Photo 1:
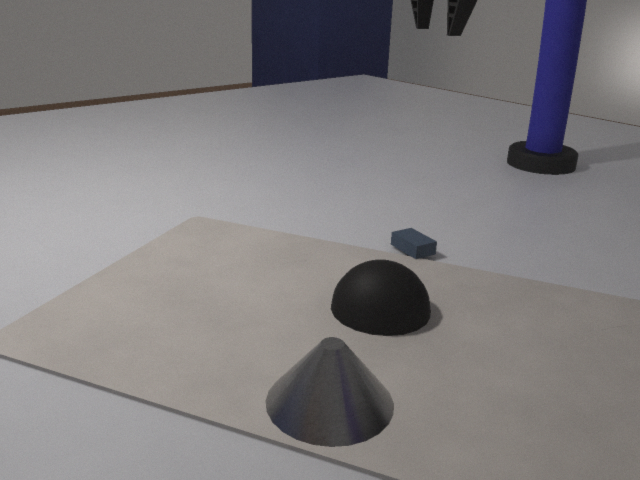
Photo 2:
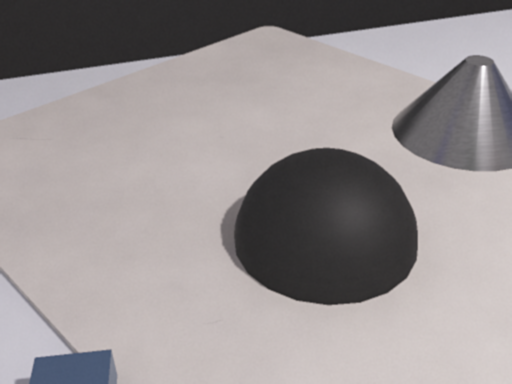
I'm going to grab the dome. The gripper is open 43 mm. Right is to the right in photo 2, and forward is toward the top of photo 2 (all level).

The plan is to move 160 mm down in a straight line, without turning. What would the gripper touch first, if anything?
Nothing
